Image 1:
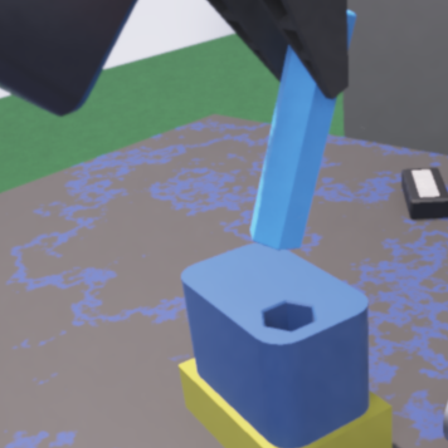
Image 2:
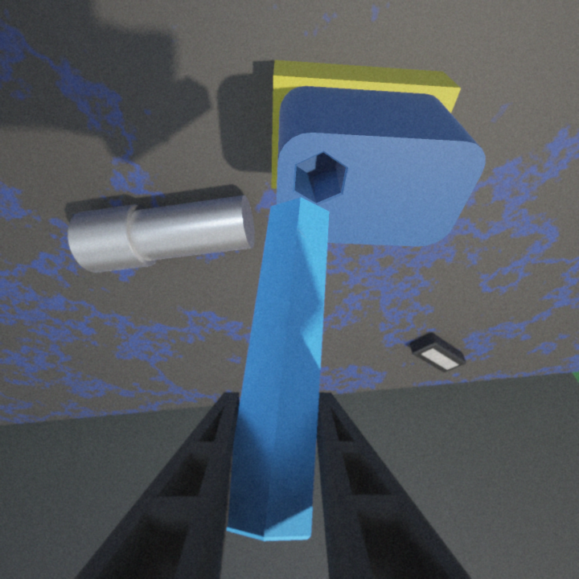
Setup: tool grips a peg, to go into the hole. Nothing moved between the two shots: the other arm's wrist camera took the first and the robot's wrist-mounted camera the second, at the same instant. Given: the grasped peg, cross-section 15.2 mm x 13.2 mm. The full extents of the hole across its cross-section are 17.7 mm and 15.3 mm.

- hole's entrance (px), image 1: (288, 315)
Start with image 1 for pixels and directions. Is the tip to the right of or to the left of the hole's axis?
left
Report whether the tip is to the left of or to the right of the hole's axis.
left
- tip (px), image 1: (274, 240)
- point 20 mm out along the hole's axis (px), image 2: (324, 218)
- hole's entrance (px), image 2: (319, 180)
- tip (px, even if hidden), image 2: (299, 217)
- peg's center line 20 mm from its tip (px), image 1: (290, 169)
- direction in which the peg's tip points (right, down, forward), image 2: [0.10, -0.89, 0.44]
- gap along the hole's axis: 31.0 mm
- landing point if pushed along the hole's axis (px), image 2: (296, 155)
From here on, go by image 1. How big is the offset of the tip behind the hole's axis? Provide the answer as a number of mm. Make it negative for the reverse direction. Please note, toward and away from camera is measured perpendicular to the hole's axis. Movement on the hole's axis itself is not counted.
-10.8
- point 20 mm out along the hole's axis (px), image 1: (284, 257)
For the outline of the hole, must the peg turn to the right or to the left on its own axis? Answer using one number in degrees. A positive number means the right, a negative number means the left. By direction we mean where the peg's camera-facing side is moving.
-2
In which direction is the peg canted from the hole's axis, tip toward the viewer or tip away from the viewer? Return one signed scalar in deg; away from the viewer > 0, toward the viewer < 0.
-4
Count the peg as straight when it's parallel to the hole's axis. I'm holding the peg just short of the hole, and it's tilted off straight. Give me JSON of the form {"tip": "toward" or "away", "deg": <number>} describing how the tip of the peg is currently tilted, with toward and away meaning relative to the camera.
{"tip": "toward", "deg": 4}
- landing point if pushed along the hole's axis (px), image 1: (283, 335)
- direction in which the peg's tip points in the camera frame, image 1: [-0.20, 0.89, 0.42]
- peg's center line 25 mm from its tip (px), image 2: (288, 316)
